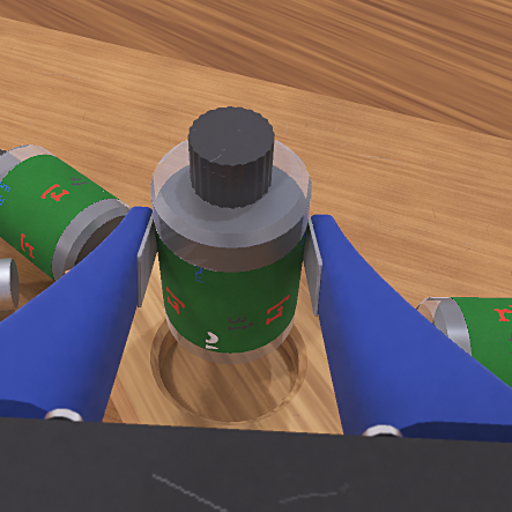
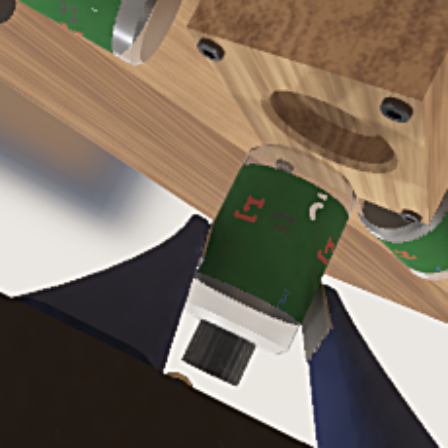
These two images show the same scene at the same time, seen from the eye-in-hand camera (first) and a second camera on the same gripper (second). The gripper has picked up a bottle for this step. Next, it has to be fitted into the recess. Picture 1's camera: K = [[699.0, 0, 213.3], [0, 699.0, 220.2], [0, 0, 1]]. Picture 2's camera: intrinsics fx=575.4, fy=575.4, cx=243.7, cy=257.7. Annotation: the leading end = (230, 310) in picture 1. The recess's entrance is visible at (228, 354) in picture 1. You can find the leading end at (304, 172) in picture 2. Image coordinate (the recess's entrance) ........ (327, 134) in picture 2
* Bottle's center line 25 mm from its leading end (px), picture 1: (230, 251)
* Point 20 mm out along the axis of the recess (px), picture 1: (231, 306)
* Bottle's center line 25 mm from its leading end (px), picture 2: (267, 250)
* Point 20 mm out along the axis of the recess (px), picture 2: (294, 198)
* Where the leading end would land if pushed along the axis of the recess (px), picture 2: (321, 139)
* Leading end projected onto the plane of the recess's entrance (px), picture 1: (228, 335)

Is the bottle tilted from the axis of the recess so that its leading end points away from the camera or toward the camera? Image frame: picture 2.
Away

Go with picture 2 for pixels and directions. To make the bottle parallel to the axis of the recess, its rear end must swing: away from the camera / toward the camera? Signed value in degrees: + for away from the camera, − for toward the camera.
5

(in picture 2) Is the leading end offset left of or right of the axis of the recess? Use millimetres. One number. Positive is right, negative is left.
-0.8

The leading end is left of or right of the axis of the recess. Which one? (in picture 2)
Left

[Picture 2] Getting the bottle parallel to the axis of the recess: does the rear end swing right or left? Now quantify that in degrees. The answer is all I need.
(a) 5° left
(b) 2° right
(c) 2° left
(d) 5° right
c

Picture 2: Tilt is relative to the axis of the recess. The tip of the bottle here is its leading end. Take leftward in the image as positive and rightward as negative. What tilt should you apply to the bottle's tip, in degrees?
-2°

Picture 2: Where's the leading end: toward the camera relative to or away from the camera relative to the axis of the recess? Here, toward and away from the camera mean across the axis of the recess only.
Away

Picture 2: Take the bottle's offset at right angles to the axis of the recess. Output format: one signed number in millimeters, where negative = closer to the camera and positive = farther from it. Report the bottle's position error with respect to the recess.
6.0

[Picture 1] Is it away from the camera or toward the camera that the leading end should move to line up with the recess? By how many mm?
6.0 mm toward
